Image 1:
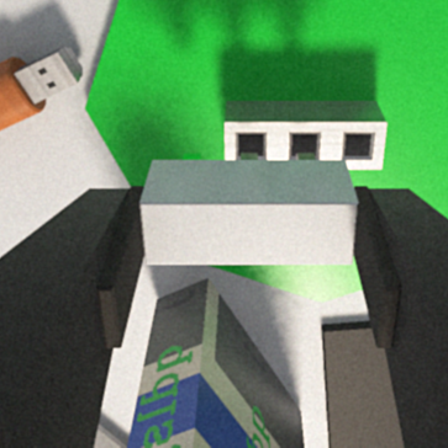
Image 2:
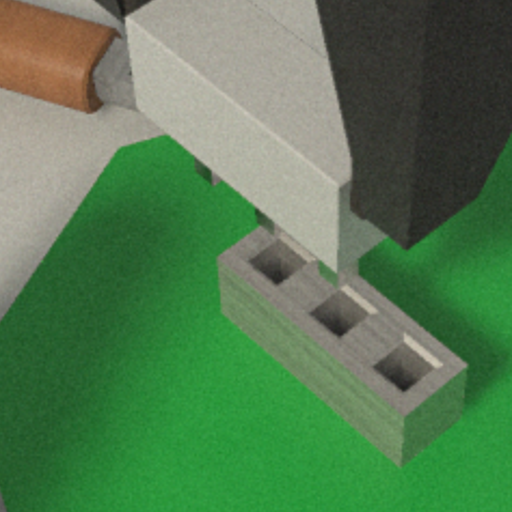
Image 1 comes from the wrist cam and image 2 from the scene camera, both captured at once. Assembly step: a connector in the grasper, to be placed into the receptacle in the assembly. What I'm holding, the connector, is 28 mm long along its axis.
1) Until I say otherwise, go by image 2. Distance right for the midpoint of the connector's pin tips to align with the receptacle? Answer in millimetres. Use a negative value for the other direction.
8.3
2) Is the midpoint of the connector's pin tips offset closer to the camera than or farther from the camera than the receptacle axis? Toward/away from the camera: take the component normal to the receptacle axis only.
Farther
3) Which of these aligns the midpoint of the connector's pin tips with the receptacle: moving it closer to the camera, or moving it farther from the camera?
Closer
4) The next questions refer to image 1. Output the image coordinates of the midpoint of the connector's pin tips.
(249, 160)
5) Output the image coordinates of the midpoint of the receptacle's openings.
(304, 146)
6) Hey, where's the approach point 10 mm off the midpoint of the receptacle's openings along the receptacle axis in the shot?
(308, 167)
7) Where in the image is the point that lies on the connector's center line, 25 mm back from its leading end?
(249, 226)
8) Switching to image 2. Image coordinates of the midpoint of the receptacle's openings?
(339, 310)
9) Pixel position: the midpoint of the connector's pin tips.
(275, 222)
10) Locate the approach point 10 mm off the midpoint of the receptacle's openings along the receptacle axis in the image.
(340, 263)
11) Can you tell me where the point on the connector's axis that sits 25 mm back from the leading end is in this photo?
(269, 87)
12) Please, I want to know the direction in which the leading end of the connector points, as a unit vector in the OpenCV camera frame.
[-0.02, 0.53, 0.85]
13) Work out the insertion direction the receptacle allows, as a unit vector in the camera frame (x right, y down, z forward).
[-0.02, 0.53, 0.85]
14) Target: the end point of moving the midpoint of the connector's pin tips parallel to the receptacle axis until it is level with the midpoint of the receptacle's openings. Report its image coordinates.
(276, 256)
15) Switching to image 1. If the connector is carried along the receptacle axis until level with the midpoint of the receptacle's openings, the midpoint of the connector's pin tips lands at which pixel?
(249, 145)
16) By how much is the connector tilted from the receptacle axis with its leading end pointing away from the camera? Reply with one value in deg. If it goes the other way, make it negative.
0
